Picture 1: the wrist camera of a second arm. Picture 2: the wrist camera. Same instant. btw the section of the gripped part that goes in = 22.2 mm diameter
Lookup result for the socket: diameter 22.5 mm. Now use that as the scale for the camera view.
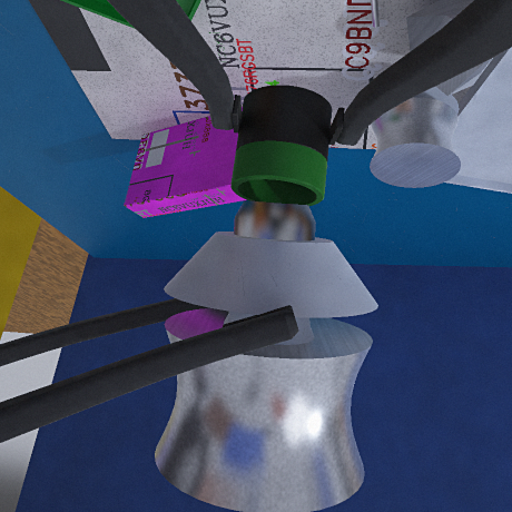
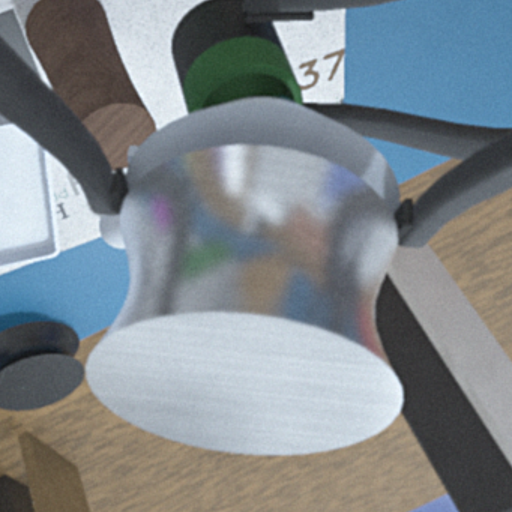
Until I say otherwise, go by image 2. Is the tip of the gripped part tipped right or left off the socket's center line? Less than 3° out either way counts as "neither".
right
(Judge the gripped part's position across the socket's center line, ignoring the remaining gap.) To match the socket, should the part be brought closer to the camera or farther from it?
Closer
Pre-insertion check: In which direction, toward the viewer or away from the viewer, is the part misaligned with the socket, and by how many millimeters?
Away from the viewer, 1.2 mm
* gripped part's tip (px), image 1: [276, 202]
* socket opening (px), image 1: [277, 193]
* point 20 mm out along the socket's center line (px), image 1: [268, 263]
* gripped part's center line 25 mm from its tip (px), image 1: [270, 294]
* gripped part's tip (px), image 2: [267, 123]
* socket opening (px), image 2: [247, 113]
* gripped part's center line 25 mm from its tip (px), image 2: [259, 207]
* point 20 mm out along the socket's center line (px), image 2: [268, 174]
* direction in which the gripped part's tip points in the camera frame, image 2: [0.11, -0.83, 0.55]
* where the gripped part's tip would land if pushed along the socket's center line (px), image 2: [263, 111]
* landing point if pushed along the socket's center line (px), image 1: [277, 189]
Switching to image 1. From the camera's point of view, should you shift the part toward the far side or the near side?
The far side
